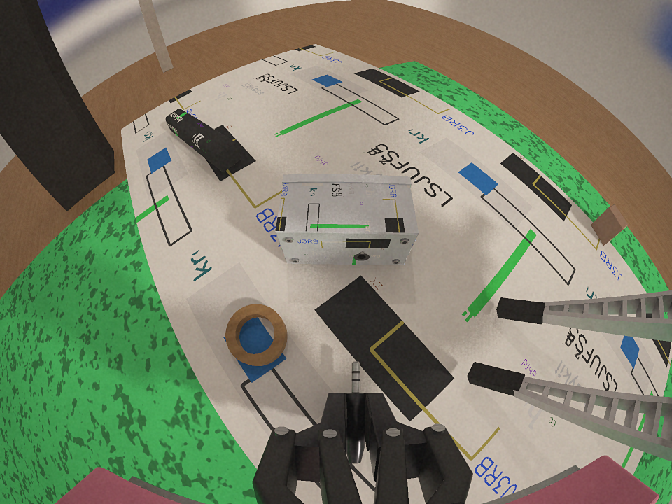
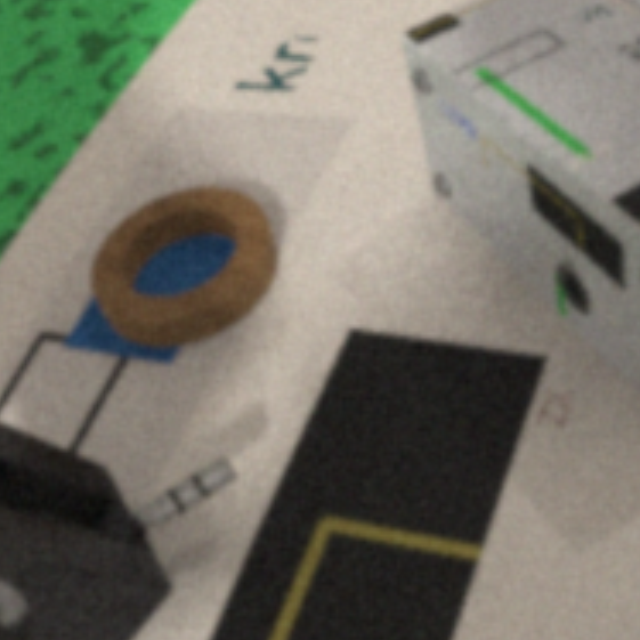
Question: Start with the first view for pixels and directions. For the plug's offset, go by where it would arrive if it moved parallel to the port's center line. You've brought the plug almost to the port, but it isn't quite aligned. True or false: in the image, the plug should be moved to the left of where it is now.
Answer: False
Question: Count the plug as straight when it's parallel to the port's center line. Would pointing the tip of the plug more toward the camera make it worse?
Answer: Yes
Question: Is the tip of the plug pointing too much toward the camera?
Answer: Yes
